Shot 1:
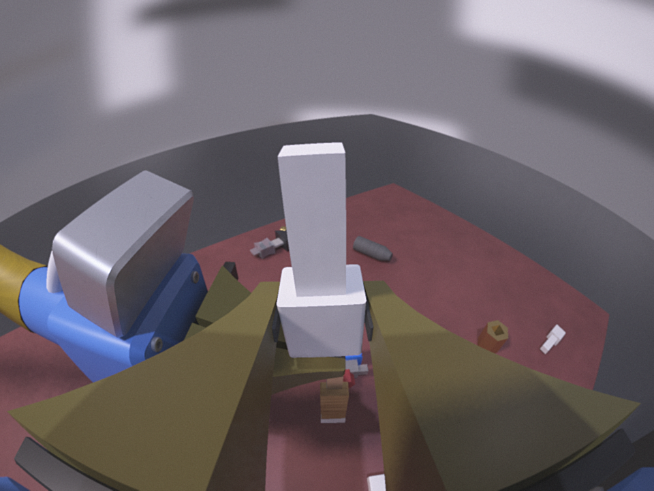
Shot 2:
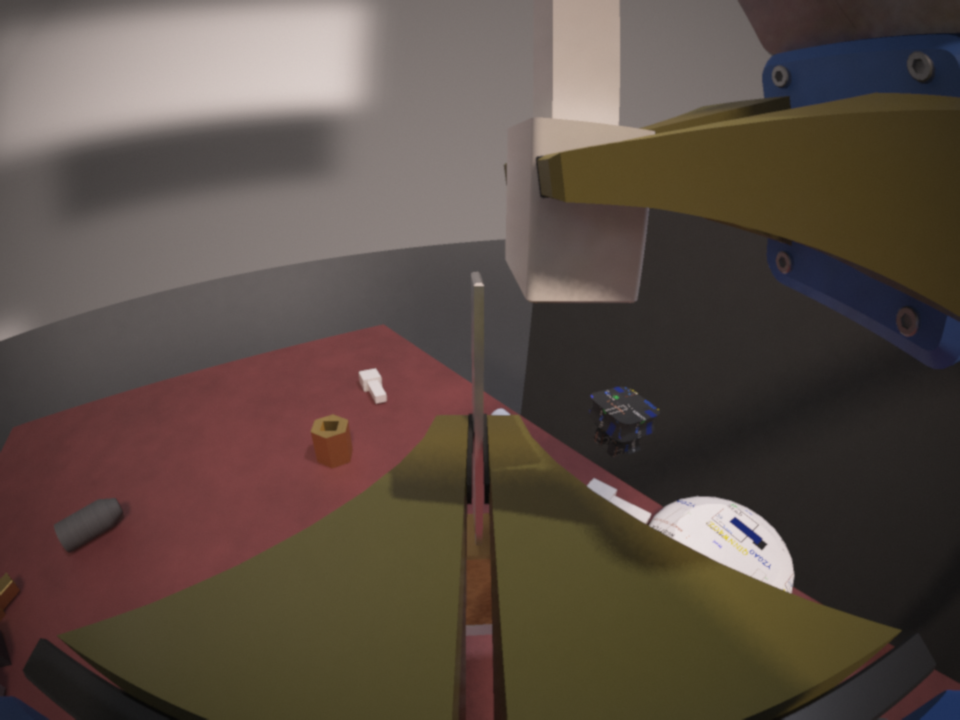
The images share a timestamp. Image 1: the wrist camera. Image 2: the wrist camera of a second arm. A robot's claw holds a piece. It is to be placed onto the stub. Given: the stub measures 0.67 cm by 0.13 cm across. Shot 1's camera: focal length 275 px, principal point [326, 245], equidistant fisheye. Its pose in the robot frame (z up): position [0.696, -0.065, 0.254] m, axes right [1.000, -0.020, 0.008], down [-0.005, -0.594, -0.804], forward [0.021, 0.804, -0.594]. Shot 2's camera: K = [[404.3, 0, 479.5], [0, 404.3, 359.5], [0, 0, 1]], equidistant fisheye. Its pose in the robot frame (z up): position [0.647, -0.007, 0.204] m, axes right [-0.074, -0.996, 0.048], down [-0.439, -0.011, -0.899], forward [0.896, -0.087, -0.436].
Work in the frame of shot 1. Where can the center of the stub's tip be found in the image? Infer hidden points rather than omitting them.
[338, 309]
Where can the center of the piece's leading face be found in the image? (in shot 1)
[325, 337]
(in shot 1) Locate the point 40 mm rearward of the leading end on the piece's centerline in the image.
[315, 198]
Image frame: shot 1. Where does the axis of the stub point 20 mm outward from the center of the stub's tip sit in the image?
[340, 256]
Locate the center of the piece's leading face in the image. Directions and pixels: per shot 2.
[563, 277]
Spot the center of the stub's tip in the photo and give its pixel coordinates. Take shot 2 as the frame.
[477, 276]
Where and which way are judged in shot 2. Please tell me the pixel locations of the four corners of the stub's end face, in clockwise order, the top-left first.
[471, 271], [480, 271], [484, 283], [473, 283]
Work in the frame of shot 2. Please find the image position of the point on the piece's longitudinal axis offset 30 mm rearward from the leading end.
[573, 46]
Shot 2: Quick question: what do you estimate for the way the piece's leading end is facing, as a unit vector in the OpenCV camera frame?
[0.00, 0.88, 0.48]
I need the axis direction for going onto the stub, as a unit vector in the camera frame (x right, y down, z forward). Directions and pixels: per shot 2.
[0.00, 0.90, 0.44]
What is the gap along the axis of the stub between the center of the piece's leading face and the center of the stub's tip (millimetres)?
0.9 mm
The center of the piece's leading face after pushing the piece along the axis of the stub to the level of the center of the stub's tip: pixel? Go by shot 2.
[563, 284]
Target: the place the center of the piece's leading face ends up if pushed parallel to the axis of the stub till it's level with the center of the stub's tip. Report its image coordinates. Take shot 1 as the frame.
[325, 339]
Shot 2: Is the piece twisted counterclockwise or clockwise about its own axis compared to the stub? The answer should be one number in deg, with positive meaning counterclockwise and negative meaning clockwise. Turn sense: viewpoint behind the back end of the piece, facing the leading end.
0
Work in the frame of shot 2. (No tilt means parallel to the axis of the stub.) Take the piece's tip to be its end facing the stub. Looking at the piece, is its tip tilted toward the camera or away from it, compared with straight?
away
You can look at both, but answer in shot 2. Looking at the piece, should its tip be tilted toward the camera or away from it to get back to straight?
toward
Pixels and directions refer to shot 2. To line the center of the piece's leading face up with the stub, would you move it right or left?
left
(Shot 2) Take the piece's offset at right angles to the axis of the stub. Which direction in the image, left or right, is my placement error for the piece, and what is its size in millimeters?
Right, 11.6 mm
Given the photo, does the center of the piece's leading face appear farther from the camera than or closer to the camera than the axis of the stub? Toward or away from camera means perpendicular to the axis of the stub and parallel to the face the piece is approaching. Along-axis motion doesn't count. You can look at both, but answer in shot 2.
closer
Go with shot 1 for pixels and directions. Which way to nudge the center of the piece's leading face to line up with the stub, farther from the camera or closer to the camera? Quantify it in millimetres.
farther, 11.2 mm
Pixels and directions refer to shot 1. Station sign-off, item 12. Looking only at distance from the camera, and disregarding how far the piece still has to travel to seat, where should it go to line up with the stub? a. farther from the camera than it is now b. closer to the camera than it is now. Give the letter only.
a
